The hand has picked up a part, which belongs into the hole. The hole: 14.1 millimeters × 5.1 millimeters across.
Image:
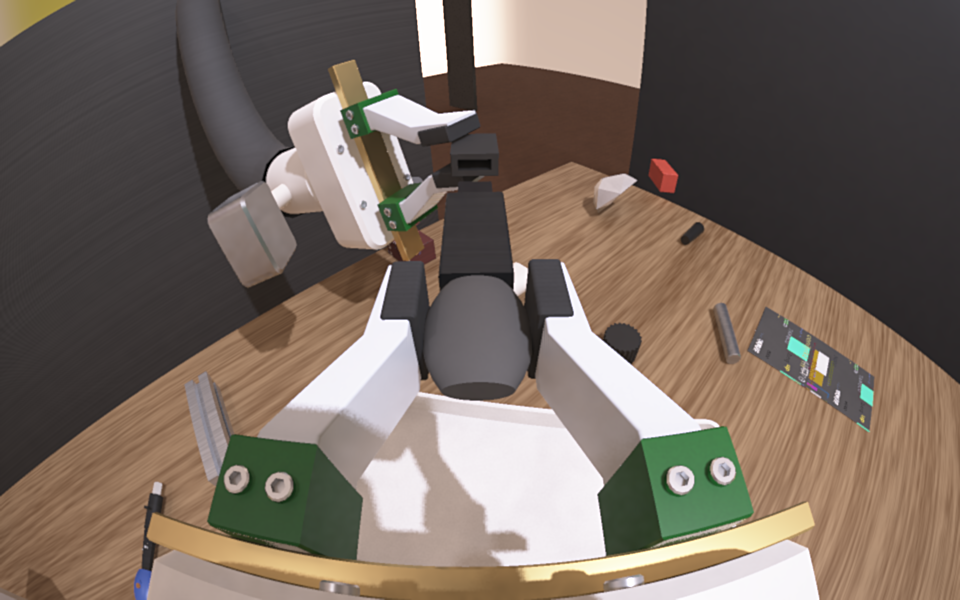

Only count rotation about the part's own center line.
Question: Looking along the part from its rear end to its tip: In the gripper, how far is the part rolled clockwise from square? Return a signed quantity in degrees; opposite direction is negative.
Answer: 0
